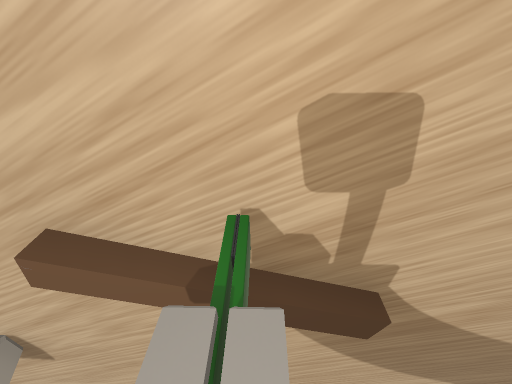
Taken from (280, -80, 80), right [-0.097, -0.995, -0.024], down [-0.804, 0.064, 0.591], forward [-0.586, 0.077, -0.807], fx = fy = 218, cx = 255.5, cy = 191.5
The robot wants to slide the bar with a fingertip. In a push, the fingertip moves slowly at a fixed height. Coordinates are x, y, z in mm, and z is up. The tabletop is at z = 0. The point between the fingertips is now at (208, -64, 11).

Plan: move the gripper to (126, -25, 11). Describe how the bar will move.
It slides, and turns counterclockwise by about 25° (seen from above).

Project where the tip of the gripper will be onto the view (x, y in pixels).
(201, 317)

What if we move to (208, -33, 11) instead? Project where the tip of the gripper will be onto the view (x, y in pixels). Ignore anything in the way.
(175, 235)
